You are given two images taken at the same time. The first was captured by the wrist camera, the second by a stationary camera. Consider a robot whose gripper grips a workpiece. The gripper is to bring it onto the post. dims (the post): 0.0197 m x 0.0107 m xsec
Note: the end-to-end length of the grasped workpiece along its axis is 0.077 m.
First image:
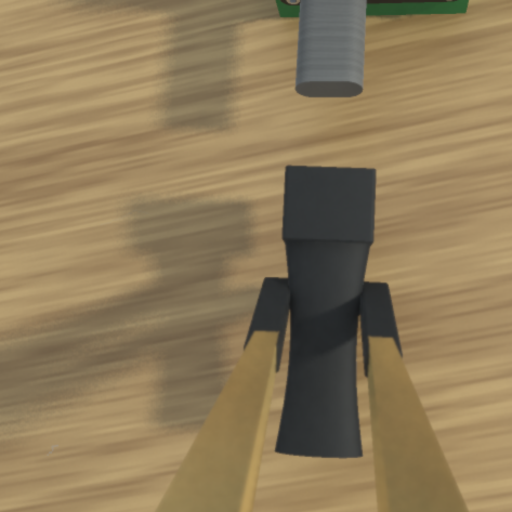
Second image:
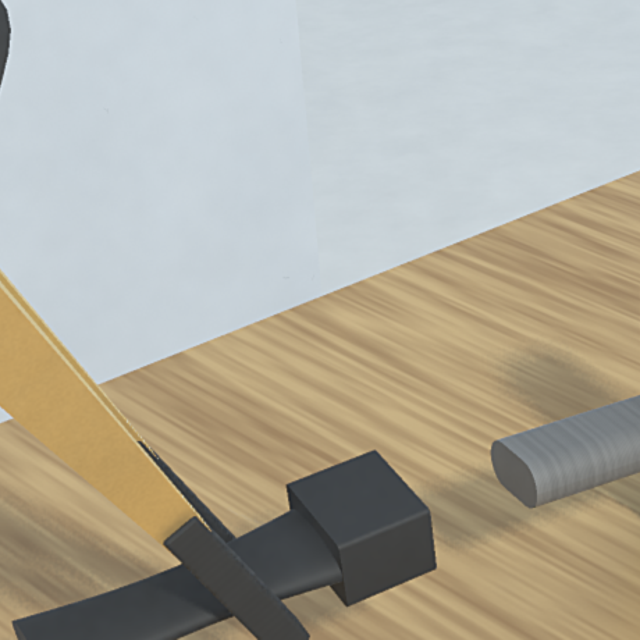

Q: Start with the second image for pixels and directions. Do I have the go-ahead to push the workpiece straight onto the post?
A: Not yet. Swing the workpiece's back end 4 degrees up in the image and 3 degrees toward the camera, pivoting on its leading end. Turn it 5 degrees counterclockwise, as seen from its back end. Move the workpiece 2.2 mm away from the camera. Then push it straight on.
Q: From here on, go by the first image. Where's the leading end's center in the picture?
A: (330, 173)
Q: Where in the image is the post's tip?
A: (328, 89)
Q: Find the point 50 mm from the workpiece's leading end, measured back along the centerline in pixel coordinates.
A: (322, 353)
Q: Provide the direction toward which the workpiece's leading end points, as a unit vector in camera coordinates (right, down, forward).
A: [0.05, -1.00, 0.09]
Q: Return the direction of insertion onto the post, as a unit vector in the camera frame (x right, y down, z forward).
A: [0.05, -0.98, 0.17]
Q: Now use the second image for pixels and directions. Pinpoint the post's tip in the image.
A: (513, 474)
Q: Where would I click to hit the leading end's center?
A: (405, 508)
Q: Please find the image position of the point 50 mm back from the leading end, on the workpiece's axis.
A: (170, 604)
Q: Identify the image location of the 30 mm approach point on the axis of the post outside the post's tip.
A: (382, 516)
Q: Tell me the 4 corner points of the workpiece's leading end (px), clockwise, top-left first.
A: (374, 447), (430, 509), (438, 571), (382, 507)
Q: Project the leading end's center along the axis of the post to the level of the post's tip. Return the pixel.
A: (517, 472)
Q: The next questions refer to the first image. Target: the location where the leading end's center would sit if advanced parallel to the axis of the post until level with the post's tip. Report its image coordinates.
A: (334, 87)
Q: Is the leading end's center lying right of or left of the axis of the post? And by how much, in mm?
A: Right, 1.6 mm
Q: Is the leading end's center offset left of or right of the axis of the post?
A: Right
